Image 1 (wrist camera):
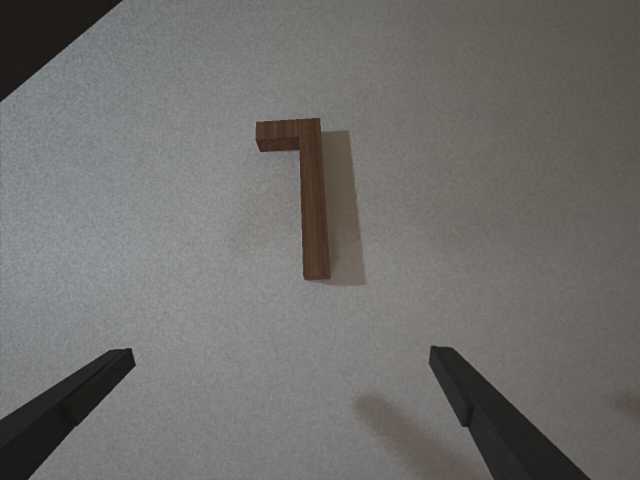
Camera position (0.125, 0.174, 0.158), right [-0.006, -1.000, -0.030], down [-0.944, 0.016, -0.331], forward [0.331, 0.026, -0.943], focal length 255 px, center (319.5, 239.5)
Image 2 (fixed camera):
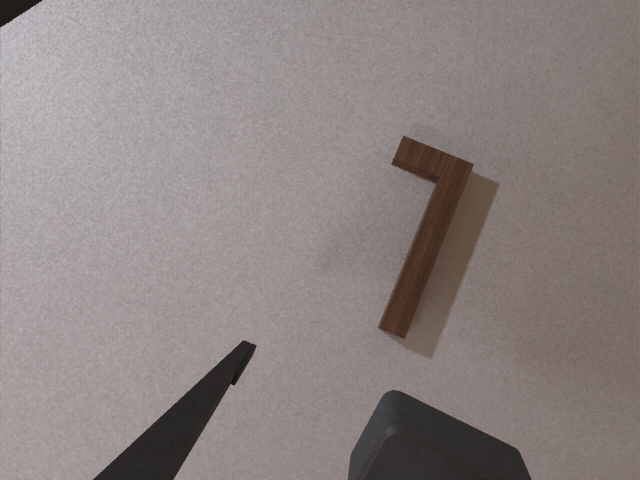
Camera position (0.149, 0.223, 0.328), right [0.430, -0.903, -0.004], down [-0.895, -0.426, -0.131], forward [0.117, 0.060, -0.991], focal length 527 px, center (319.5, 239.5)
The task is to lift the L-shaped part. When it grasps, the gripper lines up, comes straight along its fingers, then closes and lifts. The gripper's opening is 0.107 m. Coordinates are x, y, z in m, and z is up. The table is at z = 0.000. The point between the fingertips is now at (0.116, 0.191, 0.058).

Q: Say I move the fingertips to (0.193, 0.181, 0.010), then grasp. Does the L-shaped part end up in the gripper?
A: Yes

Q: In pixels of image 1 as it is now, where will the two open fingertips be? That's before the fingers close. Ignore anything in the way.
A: (231, 218) and (398, 214)

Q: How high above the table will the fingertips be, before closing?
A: 0.010 m

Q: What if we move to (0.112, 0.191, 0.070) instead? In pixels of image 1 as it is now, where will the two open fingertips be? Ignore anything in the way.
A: (105, 374) and (445, 372)

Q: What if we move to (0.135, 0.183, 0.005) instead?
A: (221, 311) and (404, 309)

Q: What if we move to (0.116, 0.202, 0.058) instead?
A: (107, 356) and (399, 354)
